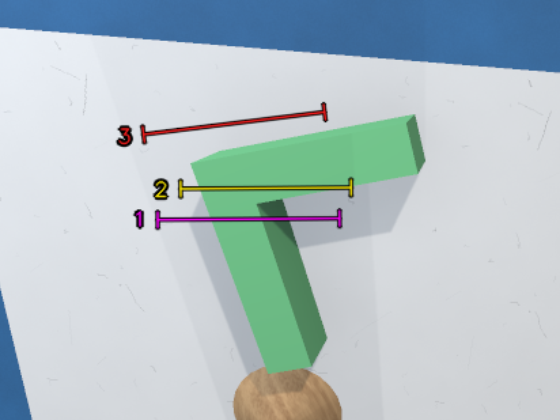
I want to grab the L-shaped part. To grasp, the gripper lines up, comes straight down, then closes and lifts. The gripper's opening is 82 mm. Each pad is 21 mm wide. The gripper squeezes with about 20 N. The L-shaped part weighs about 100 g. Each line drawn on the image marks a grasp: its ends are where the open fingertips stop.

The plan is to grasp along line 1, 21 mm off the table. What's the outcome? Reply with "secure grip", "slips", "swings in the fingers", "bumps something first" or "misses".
secure grip
